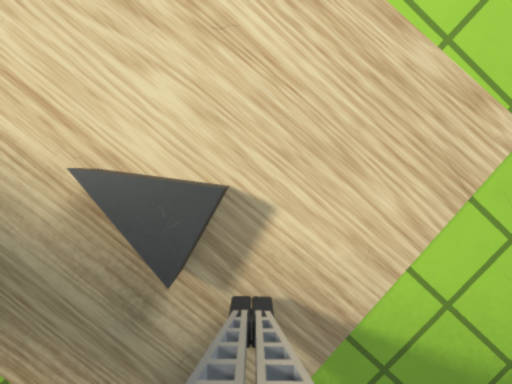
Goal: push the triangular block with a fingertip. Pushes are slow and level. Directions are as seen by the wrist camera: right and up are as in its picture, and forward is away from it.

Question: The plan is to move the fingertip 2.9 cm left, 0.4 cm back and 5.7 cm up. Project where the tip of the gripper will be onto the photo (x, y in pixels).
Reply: [196, 201]

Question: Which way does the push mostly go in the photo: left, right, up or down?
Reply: up

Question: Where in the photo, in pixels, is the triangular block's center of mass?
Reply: [162, 211]

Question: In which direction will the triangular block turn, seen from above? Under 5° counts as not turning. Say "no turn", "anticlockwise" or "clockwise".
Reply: anticlockwise
